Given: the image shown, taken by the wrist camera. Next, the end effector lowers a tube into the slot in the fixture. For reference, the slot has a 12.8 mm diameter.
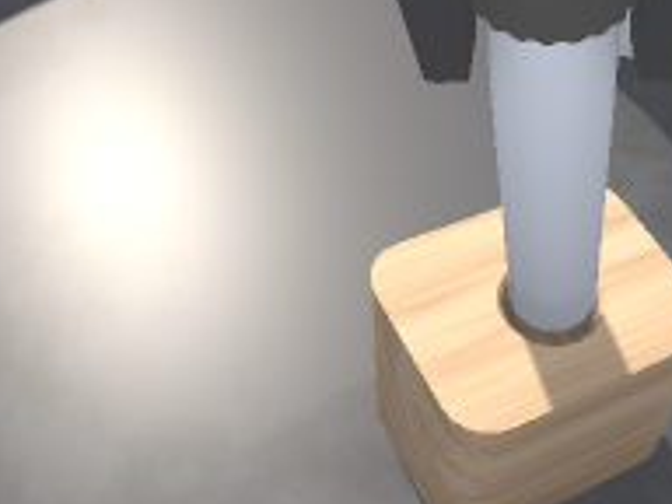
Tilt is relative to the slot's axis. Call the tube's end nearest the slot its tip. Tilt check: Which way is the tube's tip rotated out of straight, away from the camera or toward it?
The tip is rotated 14° away from the camera.
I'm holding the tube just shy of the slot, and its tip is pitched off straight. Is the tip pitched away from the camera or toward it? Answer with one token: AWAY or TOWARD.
AWAY
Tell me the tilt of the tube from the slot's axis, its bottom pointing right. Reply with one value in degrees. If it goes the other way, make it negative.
5
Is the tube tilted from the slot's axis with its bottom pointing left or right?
Right
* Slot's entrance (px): [550, 301]
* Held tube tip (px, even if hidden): [552, 294]
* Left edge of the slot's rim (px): [502, 291]
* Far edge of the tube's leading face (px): [559, 260]
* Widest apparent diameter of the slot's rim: 99 px
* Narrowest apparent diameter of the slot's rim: 78 px
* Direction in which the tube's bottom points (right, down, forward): [0.00, 0.45, 0.89]
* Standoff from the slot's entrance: 1 mm
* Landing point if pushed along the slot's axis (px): [551, 301]
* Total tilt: 15 degrees
